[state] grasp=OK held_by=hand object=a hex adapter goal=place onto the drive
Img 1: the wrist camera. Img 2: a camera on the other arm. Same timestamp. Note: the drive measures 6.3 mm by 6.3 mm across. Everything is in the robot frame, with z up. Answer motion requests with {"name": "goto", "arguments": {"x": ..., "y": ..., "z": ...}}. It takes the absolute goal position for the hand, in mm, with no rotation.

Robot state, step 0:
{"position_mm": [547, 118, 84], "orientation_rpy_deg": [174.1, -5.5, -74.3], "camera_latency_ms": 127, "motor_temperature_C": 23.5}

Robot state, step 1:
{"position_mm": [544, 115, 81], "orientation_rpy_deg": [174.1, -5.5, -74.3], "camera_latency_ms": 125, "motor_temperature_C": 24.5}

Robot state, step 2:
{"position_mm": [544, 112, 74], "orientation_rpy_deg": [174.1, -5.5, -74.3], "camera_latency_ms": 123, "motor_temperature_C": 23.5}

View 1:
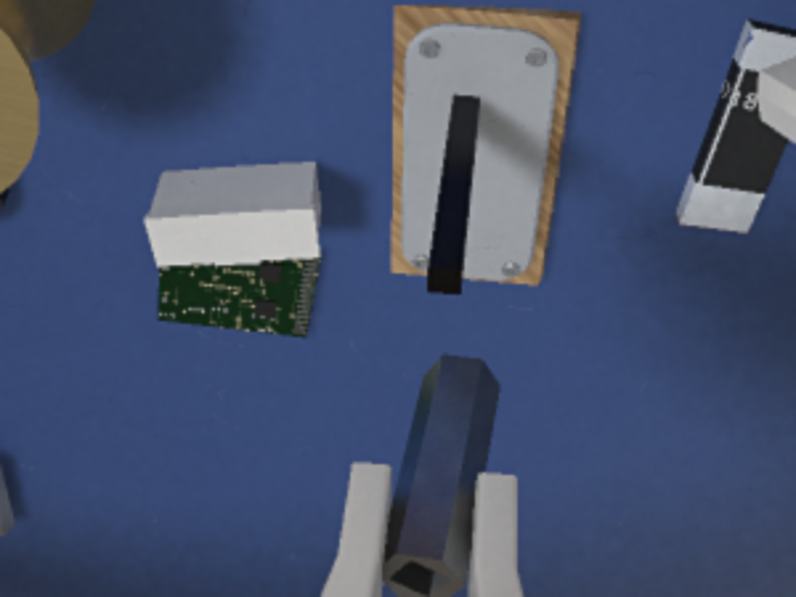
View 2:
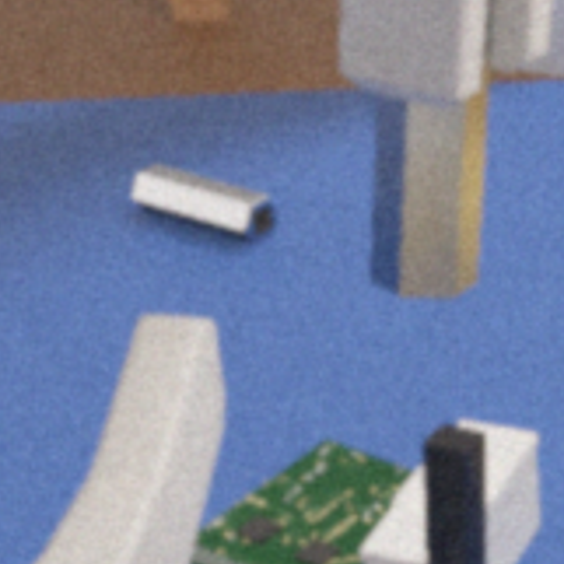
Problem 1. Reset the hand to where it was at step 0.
{"name": "goto", "arguments": {"x": 547, "y": 118, "z": 84}}
